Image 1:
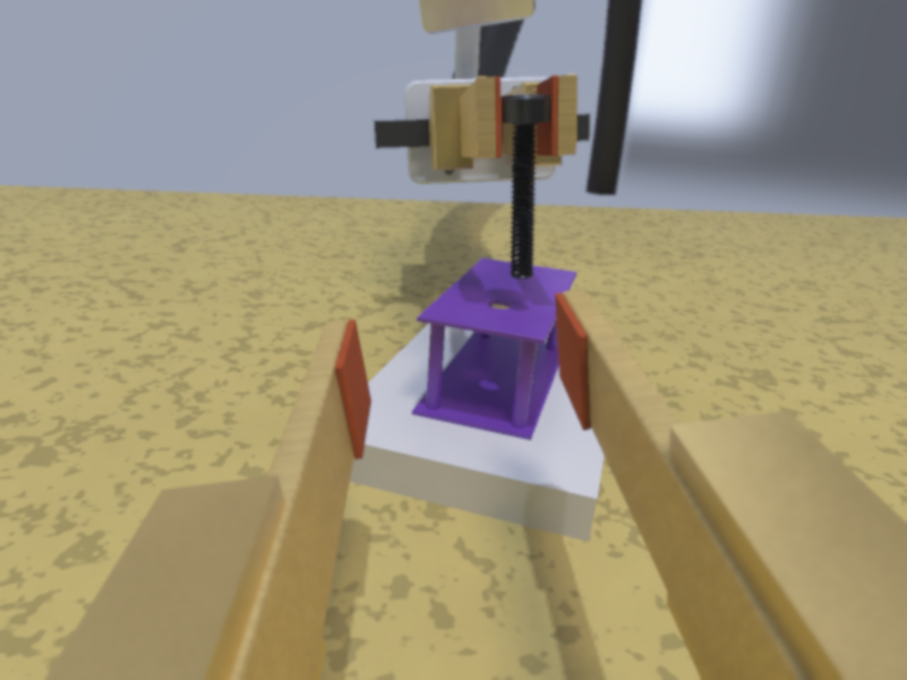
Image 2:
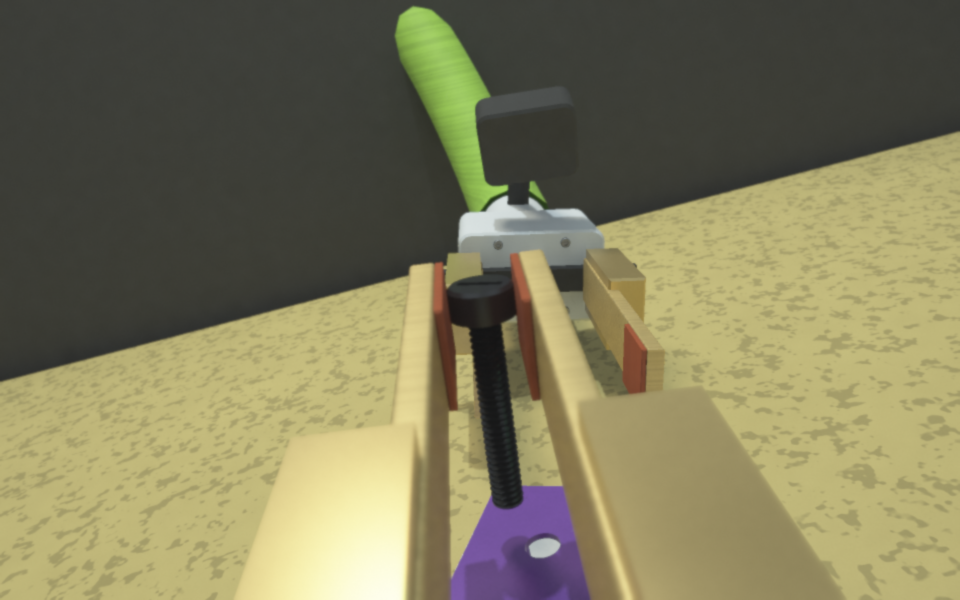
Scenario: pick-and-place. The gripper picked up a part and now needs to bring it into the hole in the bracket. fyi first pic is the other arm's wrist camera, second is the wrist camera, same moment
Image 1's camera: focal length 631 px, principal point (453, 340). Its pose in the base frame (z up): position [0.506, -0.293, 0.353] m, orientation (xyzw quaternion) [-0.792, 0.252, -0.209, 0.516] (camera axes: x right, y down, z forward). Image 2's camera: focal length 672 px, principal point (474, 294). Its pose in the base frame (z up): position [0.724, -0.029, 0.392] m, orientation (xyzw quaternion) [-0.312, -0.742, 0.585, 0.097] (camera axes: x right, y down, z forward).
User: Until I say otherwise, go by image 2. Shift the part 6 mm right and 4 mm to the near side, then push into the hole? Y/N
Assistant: No. Tilt the part's top 5 deg left, pivoting on its leading end. Then make that move, and push it straight in.
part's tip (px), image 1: (521, 276)
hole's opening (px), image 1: (499, 304)
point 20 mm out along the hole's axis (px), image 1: (505, 247)
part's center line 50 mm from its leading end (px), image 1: (524, 116)
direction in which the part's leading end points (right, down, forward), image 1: [0.02, 0.92, 0.39]
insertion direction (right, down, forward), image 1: [-0.07, 0.92, 0.38]
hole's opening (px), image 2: (542, 545)
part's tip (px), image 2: (508, 500)
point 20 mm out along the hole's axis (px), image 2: (526, 475)
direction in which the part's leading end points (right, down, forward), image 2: [0.13, 0.95, 0.30]
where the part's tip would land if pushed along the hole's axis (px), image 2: (517, 539)
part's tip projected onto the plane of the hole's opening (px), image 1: (517, 309)
